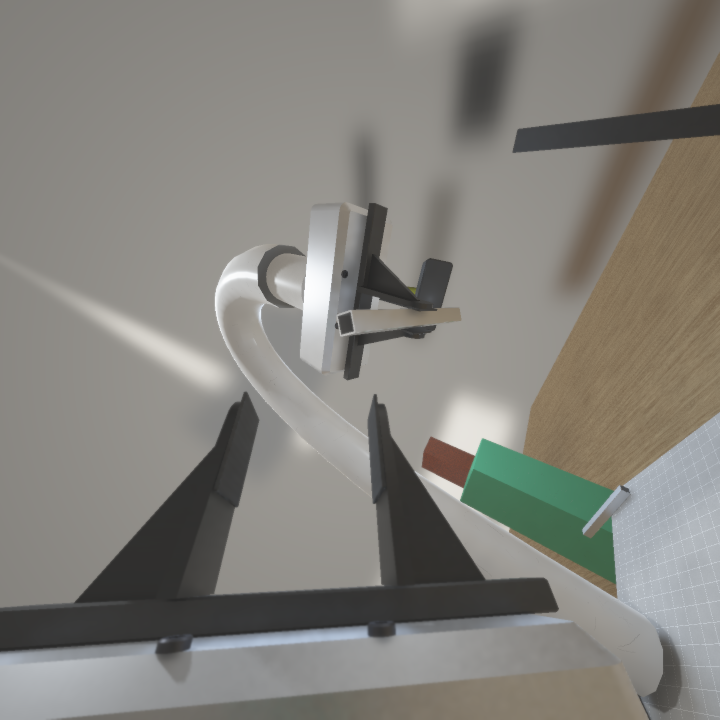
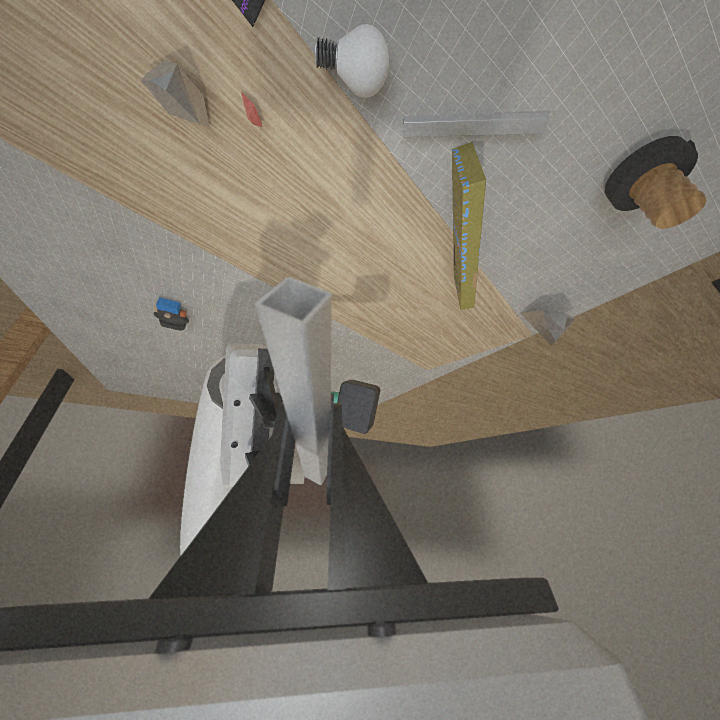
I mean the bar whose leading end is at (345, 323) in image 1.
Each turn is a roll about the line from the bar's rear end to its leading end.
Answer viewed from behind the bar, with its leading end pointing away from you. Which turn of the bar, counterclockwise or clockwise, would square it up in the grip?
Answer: Counterclockwise
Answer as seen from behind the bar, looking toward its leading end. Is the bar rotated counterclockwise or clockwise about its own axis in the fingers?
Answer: Clockwise
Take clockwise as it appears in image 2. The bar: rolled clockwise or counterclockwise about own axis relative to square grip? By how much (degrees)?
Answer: 27 degrees clockwise
